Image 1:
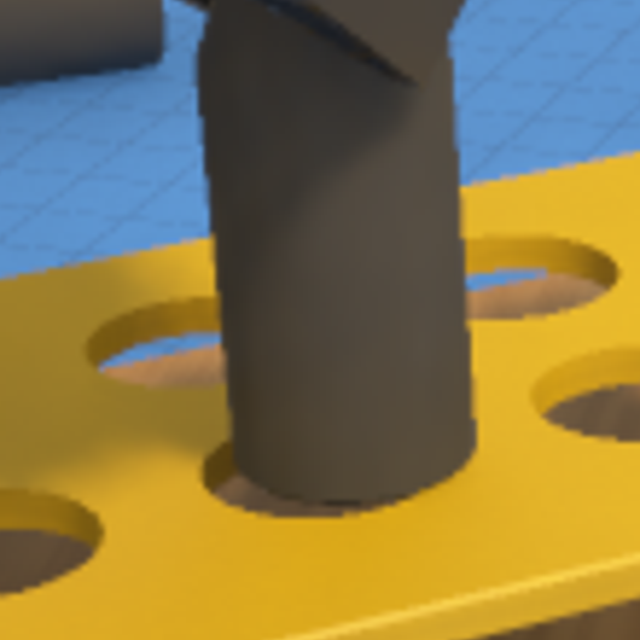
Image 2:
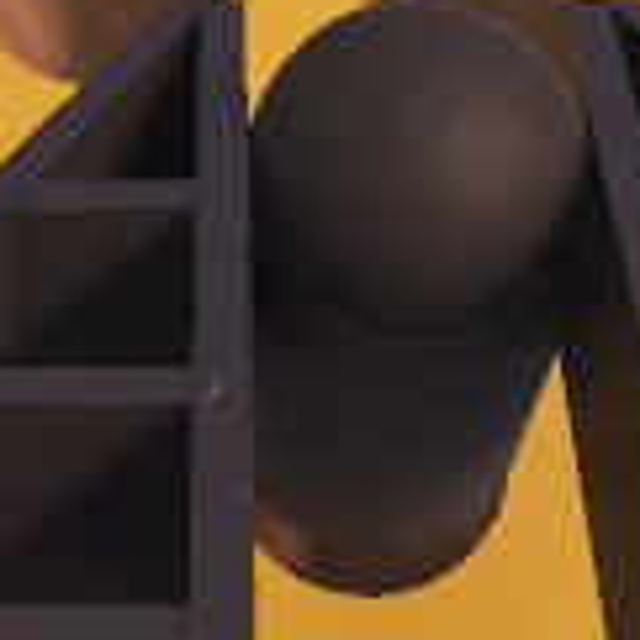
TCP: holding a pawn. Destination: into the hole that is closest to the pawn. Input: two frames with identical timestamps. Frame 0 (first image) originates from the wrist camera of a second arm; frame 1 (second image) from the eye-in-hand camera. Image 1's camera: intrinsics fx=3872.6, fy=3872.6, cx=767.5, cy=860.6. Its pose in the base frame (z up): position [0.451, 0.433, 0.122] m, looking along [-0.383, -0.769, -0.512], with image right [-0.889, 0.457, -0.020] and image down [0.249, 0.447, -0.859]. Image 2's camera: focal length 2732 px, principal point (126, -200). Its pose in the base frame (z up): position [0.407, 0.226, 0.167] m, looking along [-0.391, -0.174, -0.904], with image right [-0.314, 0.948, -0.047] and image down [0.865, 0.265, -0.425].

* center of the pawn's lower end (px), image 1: (356, 456)
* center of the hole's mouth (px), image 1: (324, 464)
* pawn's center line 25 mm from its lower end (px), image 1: (324, 73)
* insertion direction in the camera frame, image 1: [0.02, 0.86, 0.51]
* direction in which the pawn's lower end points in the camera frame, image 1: [0.02, 0.86, 0.51]
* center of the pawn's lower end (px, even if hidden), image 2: (377, 412)
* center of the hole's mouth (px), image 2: (364, 449)
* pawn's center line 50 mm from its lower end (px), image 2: (426, 118)
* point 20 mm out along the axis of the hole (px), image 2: (378, 361)
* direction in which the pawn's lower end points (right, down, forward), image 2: [0.05, 0.43, 0.90]
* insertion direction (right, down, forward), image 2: [0.05, 0.43, 0.90]
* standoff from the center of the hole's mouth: 0.2 mm
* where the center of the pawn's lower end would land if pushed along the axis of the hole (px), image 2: (377, 412)
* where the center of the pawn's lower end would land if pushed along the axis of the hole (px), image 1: (356, 458)
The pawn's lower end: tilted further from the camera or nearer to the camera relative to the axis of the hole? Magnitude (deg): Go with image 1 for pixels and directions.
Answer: 0°
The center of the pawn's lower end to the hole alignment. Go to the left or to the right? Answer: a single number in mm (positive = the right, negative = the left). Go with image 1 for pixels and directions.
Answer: -2.0
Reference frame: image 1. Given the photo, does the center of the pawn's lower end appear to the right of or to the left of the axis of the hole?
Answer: right
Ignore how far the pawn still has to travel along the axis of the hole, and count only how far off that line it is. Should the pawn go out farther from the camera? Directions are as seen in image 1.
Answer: No
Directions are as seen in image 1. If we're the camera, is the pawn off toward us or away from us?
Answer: away from us
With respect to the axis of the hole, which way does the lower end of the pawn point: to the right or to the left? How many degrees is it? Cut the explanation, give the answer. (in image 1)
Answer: 0°
